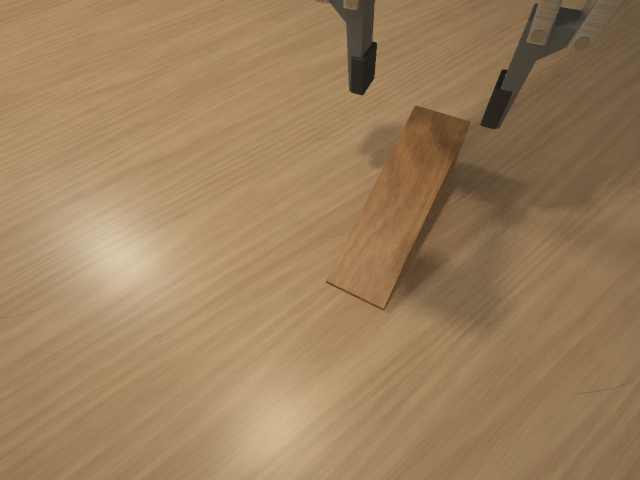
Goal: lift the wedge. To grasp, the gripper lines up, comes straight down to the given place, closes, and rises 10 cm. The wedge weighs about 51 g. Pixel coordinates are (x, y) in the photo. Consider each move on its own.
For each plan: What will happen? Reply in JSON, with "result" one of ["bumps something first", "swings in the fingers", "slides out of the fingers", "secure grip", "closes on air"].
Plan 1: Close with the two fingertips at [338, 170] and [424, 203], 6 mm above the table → {"result": "bumps something first"}
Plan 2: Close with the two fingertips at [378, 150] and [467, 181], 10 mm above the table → {"result": "secure grip"}
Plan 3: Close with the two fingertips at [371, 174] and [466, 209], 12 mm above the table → {"result": "secure grip"}
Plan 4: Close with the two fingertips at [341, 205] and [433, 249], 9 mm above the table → {"result": "secure grip"}
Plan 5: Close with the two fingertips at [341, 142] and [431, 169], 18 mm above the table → {"result": "bumps something first"}
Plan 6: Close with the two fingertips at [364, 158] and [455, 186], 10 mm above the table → {"result": "secure grip"}
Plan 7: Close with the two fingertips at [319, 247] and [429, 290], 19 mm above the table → {"result": "closes on air"}
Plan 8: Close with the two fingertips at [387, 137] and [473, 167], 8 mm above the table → {"result": "secure grip"}
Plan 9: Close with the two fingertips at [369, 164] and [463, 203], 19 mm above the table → {"result": "secure grip"}
